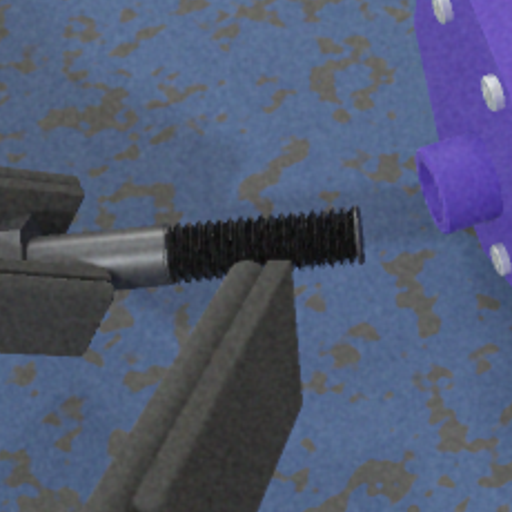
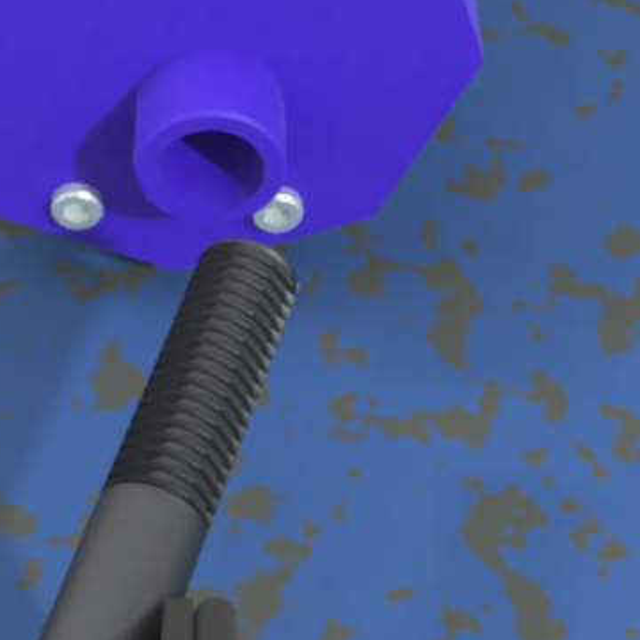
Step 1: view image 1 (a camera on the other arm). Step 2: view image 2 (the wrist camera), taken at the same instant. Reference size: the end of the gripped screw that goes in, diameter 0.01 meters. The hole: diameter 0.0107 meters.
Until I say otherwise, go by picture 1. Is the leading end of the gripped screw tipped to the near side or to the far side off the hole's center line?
Near side
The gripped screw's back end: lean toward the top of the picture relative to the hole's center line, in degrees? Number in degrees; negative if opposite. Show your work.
Leading end at (361, 234)
30 mm back along its center line: (169, 254)
If it were straight, that would be at (174, 296)
The difference has a component of 41.7 px toward the top of the picture
At about 6.43 px/mm, that's 41.7 / 6.43 = 6.5 mm
Its back end leans asin(6.5 / 30) = 13° that way, so its leading end points toward the bottom of the picture
Answer: 13
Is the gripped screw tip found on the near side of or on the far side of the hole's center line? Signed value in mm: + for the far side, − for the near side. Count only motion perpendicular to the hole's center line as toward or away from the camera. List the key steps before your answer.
Picture 1: leading end at (361, 234), hole at (430, 192)
Picture 2: leading end at (249, 274), hole at (210, 171)
Let g be the gap along the axis, d the offset away from picture 1's camera, and s the offset downward in picture 1
s ≈ 3.1 mm
In picture 1 it looks 12.5 mm out along the axis: 0.98 g + 0.19 d = 12.5
In picture 2 it looks 3.5 mm across the axis (right is positive): -0.67 d + 0.74 s = 3.5
Solving: g = 13.1 mm, d = -1.8 mm
Answer: -1.8
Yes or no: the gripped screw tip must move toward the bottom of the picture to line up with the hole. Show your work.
Leading end at (361, 234), hole at (430, 192)
Gap along the axis ≈ 13.1 mm
Pushed straight in, it lands at (438, 209)
Its miss has a component of 19.2 px toward the bottom of the picture
Scale that way ≈ 6.14 px/mm
Offset = 19.2 / 6.14 = 3.1 mm
Answer: No
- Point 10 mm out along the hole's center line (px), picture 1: (372, 210)
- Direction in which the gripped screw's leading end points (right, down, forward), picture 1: [0.99, -0.10, 0.12]
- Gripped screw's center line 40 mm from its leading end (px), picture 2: (111, 619)
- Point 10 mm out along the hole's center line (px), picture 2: (211, 245)
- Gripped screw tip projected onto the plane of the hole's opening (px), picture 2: (246, 177)
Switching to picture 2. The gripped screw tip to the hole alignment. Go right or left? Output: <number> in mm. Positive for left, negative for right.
3.5
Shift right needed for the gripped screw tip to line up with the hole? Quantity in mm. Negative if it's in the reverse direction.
-3.5
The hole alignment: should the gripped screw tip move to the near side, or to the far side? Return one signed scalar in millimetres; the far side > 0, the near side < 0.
-0.8
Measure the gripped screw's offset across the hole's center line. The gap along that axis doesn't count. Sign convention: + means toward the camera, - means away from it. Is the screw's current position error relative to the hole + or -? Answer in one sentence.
The error is -.
